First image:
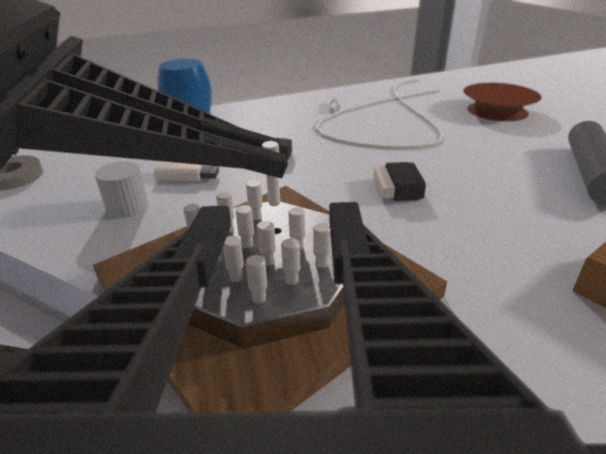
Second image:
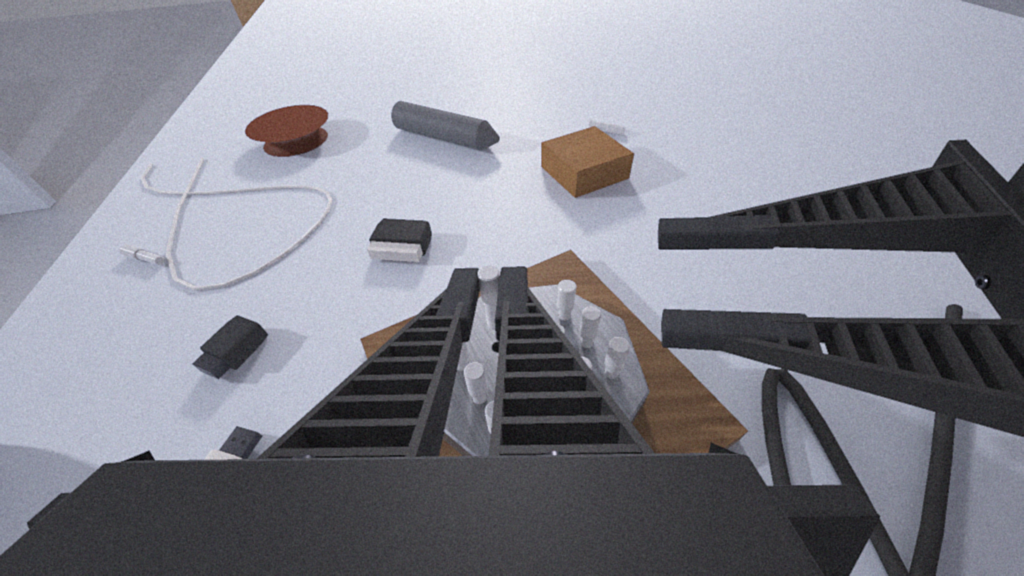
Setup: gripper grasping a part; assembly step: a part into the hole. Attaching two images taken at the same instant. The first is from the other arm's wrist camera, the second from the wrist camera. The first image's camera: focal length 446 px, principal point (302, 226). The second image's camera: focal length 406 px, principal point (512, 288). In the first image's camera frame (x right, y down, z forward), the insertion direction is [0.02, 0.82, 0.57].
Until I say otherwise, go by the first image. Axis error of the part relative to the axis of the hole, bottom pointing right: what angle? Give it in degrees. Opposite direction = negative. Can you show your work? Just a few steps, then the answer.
Bottom at (274, 204)
30 mm back along its center line: (270, 150)
If it were straight, that would be at (271, 150)
The difference has a component of 0.7 px left
At about 2.11 px/mm, that's 0.7 / 2.11 = 0.3 mm
Its top leans asin(0.3 / 30) = 1° that way, so its bottom points right
=> +1

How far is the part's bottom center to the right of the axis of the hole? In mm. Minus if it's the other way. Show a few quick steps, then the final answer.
Bottom at (274, 204), hole at (275, 230)
Gap along the axis ≈ 16.5 mm
Pushed straight in, it lands at (276, 230)
Its miss has a component of 0.3 px right
Scale that way ≈ 1.88 px/mm
Offset = 0.3 / 1.88 = 0.2 mm
=> +0.2
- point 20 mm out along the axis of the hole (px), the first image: (273, 198)
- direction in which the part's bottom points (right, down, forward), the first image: [0.03, 0.82, 0.57]
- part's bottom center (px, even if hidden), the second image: (494, 325)
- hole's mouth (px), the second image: (498, 347)
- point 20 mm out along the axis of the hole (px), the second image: (495, 320)
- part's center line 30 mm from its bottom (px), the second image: (489, 277)
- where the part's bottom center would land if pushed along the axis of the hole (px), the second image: (496, 346)
